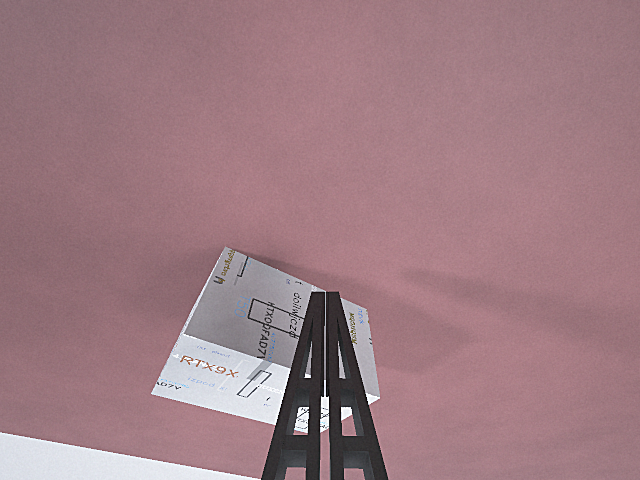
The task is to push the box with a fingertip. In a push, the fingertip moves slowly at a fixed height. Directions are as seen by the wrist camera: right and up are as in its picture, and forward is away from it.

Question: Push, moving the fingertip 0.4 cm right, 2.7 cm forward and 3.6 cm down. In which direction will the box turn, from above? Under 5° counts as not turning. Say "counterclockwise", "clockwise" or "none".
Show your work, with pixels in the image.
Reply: The push goes from [325, 297] to [334, 373].
In the image, it goes mostly down.
The center of mass is at [273, 346]. Projected to the push's height, it's at [271, 355].
The push's line passes right of the center of mass.
Pushing down, right of the center of mass, turns it clockwise.
Answer: clockwise

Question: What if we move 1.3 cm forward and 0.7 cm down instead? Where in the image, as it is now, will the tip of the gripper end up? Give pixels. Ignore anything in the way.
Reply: [324, 310]

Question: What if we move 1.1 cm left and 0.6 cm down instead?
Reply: [288, 315]
